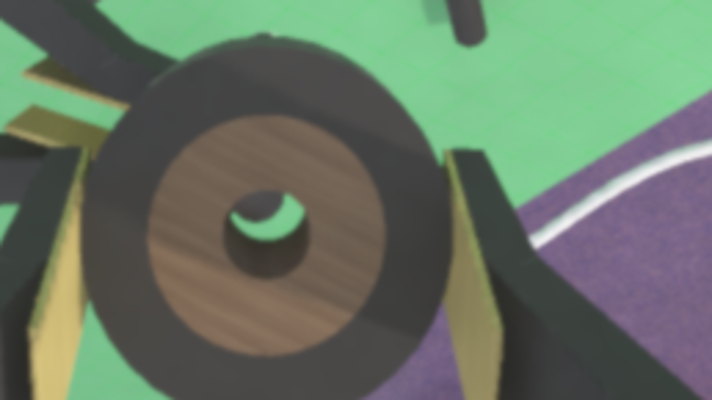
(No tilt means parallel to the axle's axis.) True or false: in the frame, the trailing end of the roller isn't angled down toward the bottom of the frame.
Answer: True
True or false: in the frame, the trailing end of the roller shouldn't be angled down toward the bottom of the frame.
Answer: False
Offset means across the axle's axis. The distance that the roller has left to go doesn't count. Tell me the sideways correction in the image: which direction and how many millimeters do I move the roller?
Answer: Left, 1.4 mm
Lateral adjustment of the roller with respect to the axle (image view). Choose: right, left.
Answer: Left
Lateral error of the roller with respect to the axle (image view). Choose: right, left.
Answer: Right
